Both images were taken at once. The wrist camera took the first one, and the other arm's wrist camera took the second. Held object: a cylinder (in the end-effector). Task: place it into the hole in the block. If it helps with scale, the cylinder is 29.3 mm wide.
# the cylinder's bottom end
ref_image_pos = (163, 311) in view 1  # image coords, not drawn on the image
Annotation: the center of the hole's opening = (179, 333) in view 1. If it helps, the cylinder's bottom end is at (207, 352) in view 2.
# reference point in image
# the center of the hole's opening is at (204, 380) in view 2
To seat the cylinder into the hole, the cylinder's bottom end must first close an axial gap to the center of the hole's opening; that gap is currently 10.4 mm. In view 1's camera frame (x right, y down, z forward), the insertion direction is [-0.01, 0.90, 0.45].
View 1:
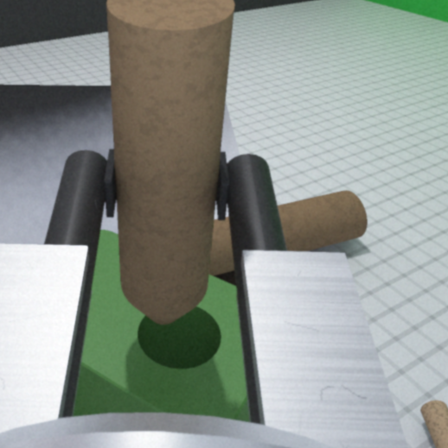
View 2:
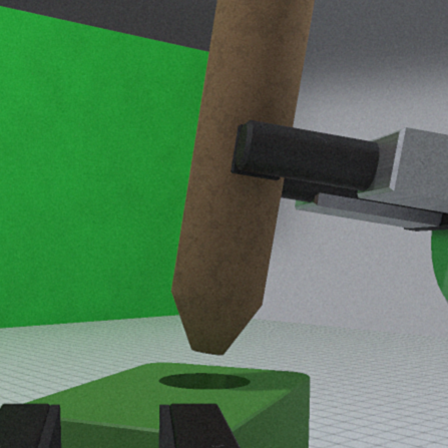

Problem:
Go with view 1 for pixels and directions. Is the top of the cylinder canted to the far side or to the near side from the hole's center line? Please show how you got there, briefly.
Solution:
If it were straight, the cylinder would be seen about 45° from end-on
It's seen about 36° from end-on
Its top leans 45 - 36 = 9° to the near side, so its lower end points to the far side
Final answer: Near side

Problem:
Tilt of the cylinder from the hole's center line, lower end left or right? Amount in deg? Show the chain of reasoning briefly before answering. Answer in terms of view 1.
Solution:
Lower end at (163, 311)
50 mm back along its center line: (165, 209)
If it were straight, that would be at (166, 192)
The difference has a component of 0.6 px right
At about 3.27 px/mm, that's 0.6 / 3.27 = 0.2 mm
Its top leans asin(0.2 / 50) = 0° that way
Final answer: 0°

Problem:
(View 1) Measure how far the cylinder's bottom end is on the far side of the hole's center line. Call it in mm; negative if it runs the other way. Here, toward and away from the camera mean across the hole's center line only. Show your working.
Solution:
View 1: lower end at (163, 311), hole at (179, 333)
View 2: lower end at (207, 352), hole at (204, 380)
Let g be the gap along the axis, d the offset away from view 1's camera, and s the offset to the right in view 1
s ≈ -5.8 mm
In view 1 it looks 7.0 mm out along the axis: 0.68 g + 0.74 d + 0.02 s = 7.0
In view 2 it looks 9.2 mm out along the axis: 0.98 g - 0.03 d + 0.18 s = 9.2
Solving: g = 10.5 mm, d = 0.0 mm
Final answer: 0.0

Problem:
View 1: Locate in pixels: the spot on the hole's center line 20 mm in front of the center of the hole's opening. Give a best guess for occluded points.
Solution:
(180, 291)

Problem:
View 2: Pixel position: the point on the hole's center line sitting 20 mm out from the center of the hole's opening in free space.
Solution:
(204, 320)

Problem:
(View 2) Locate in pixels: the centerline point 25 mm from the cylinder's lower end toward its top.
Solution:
(220, 274)

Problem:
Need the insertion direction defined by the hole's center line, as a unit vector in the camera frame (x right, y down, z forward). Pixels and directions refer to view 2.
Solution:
[0.00, 0.99, 0.11]

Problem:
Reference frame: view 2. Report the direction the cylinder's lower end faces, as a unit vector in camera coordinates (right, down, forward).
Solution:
[-0.15, 0.98, 0.10]

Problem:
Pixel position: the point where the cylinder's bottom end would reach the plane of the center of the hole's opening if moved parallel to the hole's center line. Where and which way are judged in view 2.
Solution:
(207, 384)

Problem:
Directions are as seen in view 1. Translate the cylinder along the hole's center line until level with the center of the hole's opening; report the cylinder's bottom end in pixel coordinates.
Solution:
(163, 332)

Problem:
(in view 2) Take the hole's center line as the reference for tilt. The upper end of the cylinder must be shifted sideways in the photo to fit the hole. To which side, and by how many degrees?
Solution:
Left, 9°

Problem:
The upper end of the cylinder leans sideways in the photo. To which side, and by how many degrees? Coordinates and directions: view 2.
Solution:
Right, 9°
